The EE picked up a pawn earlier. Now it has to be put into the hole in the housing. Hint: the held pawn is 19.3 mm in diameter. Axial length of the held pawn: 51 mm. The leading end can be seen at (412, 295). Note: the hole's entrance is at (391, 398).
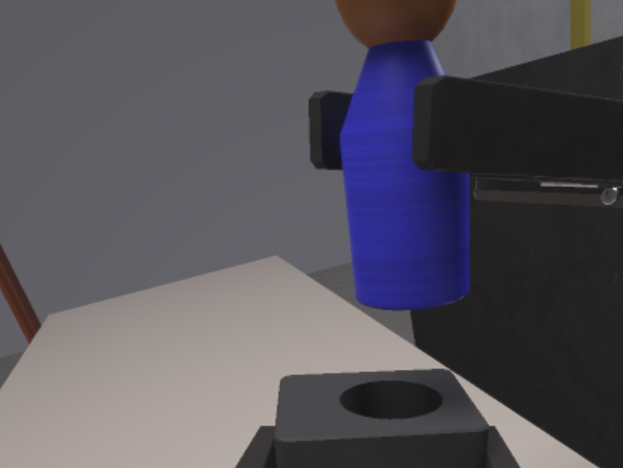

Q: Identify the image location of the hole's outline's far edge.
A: (392, 380)

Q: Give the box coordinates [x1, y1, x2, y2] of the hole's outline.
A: [339, 380, 442, 419]

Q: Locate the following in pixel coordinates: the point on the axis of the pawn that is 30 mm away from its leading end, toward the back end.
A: (401, 86)

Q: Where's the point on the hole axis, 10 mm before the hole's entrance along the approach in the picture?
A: (391, 347)

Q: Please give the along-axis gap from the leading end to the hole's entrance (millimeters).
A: 20.1 mm

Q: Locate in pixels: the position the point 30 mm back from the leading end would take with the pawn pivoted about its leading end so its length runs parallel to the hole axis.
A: (417, 86)

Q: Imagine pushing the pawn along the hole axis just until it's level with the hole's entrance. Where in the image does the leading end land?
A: (409, 404)

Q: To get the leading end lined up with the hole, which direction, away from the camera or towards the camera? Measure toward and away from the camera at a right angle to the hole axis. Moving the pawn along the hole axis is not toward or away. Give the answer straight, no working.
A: Away

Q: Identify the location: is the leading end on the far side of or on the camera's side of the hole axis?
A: Camera's side
